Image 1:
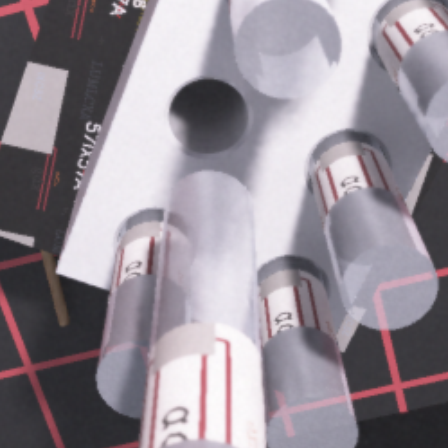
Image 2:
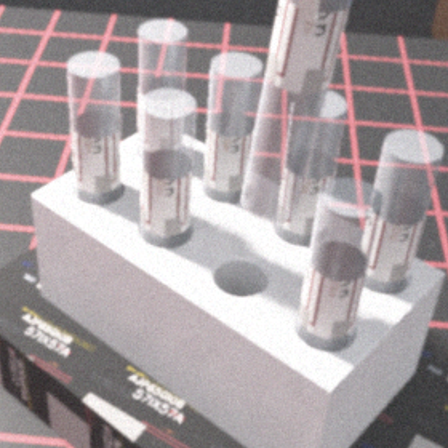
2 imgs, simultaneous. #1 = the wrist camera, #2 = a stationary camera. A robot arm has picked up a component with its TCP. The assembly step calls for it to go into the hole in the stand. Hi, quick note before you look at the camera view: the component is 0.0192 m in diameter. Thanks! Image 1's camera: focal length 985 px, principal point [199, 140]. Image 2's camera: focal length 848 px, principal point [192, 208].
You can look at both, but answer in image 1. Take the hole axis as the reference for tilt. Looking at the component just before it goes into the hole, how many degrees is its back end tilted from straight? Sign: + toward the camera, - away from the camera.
-5°
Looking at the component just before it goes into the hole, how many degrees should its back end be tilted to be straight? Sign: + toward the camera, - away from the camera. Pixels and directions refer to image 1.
+5°
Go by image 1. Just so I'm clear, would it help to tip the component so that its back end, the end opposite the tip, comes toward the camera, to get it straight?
Yes
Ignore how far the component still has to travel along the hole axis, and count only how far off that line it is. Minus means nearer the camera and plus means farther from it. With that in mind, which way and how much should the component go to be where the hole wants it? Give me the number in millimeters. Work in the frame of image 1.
-7 mm
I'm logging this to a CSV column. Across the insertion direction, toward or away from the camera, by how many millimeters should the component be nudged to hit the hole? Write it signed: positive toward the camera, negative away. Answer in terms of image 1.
7
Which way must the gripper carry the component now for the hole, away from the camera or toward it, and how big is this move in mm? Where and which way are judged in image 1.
Toward the camera, 7 mm.
